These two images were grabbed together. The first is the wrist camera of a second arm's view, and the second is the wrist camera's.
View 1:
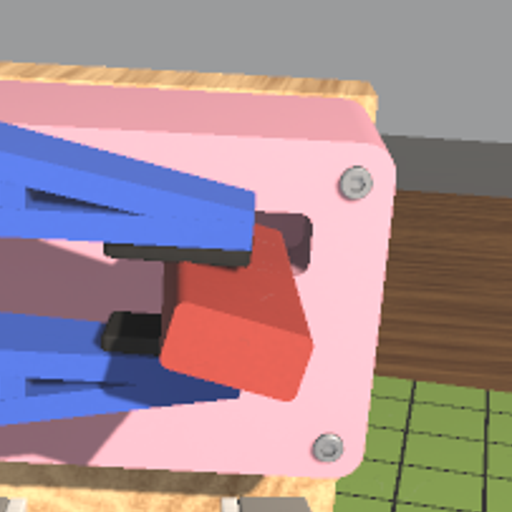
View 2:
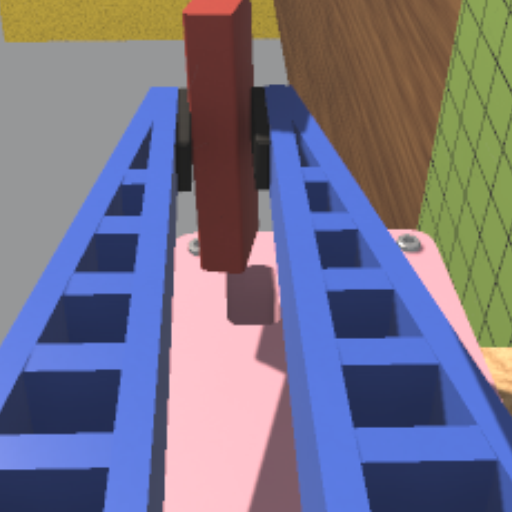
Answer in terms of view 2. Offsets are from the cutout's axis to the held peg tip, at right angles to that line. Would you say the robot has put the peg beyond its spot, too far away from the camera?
No
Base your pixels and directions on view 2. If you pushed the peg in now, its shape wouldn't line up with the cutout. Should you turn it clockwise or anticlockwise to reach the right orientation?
Turn it anticlockwise.
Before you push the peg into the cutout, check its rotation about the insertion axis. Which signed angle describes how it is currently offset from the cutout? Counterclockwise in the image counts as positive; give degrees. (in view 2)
-14°
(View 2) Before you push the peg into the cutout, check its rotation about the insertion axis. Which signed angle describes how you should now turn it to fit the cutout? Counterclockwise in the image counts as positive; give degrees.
+14°
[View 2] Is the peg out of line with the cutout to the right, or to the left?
left
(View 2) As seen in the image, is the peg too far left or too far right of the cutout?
Too far left
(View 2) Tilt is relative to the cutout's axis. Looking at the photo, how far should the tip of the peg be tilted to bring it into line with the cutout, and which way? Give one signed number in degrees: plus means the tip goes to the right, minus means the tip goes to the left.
-2°
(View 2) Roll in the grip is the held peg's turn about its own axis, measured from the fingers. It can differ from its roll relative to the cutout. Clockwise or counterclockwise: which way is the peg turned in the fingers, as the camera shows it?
clockwise
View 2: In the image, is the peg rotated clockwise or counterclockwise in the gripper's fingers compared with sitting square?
clockwise
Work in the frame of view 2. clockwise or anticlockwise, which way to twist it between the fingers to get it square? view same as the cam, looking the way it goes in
anticlockwise
